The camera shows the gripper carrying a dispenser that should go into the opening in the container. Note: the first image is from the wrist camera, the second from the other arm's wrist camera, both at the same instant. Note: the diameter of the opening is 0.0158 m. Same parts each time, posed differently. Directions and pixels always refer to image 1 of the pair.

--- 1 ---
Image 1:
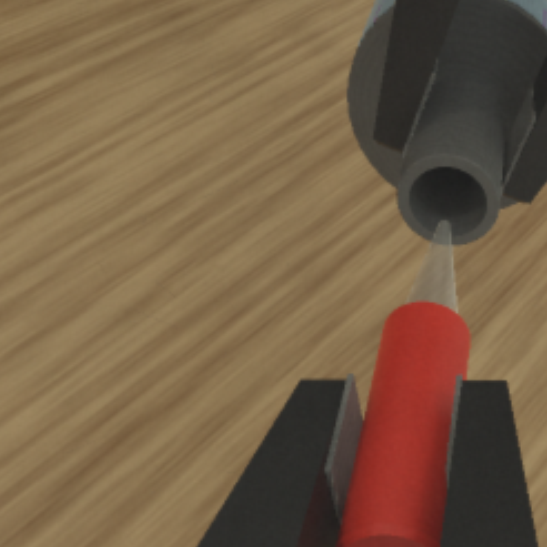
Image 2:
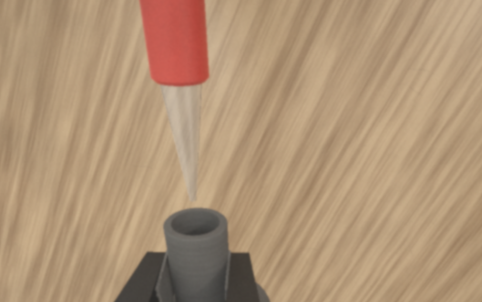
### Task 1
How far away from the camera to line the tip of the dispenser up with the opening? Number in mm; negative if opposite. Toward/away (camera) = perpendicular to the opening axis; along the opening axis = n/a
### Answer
0.0

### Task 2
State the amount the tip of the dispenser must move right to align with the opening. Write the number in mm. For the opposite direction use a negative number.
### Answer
0.0

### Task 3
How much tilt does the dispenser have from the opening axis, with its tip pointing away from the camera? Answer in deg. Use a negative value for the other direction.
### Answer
0

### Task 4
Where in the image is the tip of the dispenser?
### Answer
[444, 224]

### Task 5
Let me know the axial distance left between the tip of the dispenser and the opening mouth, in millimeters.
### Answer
8.2 mm

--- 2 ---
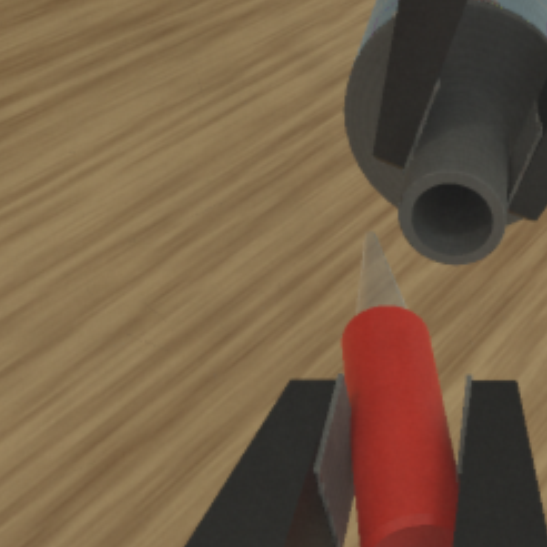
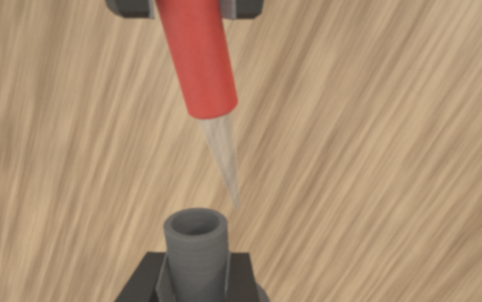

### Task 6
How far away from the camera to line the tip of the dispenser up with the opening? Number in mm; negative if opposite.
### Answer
-7.2

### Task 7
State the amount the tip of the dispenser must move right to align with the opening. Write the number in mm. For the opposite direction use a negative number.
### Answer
14.8

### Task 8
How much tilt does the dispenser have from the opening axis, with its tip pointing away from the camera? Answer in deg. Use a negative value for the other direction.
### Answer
4

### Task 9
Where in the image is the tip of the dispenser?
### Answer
[370, 236]

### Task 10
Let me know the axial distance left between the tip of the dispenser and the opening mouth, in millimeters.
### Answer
0.4 mm
